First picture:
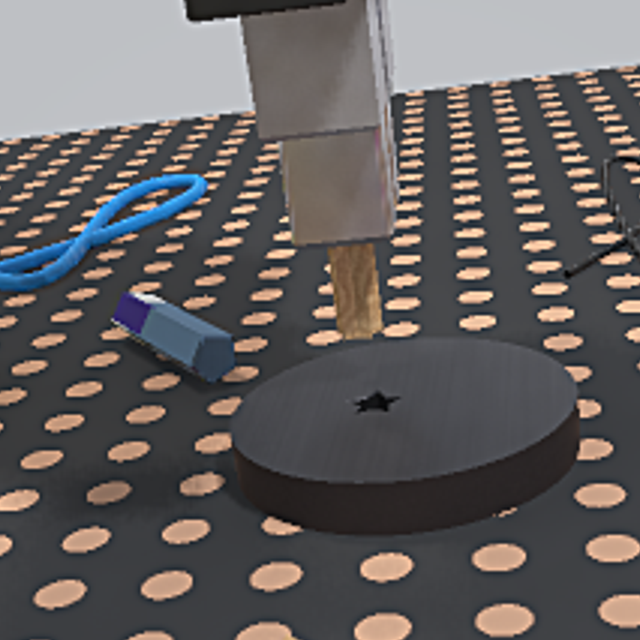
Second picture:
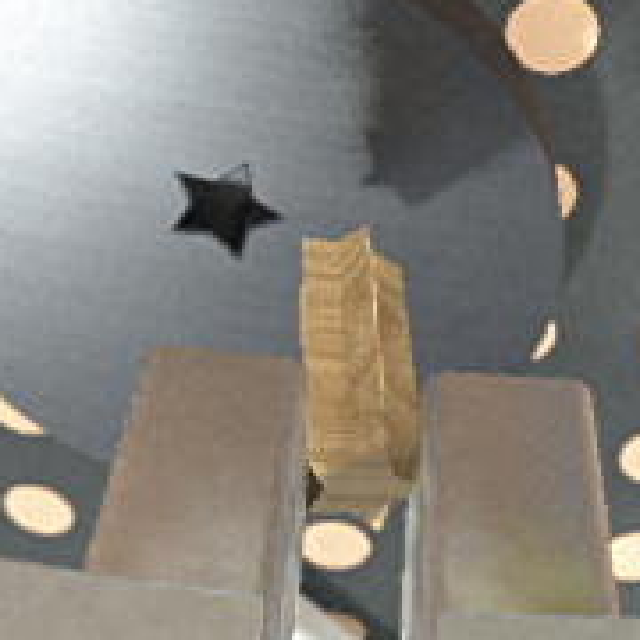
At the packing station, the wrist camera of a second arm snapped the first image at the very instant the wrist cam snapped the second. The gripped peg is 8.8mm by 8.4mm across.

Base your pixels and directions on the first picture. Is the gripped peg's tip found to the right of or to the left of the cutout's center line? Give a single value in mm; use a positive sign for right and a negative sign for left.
-1

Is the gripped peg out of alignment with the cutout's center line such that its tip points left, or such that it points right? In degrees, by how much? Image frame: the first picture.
1° left

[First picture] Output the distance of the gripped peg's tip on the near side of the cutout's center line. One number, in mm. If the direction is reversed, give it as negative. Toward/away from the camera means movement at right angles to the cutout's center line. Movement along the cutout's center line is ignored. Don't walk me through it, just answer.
-12

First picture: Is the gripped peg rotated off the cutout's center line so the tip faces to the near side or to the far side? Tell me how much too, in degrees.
6° to the near side

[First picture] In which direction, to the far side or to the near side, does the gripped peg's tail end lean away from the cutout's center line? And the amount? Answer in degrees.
6° to the far side
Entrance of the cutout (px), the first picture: [374, 402]
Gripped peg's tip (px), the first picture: [360, 334]
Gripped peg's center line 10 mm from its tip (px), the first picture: [354, 283]
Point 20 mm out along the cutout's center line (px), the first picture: [361, 302]
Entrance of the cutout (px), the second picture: [223, 210]
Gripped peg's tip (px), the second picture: [346, 265]
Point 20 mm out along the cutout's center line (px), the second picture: [187, 350]
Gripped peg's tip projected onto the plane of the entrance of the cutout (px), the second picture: [353, 202]
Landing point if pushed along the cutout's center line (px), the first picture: [366, 379]

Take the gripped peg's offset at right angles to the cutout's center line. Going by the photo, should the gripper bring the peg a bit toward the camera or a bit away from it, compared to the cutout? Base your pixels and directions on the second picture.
A bit away from the camera, 4 mm.

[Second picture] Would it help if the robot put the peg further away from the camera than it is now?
Yes
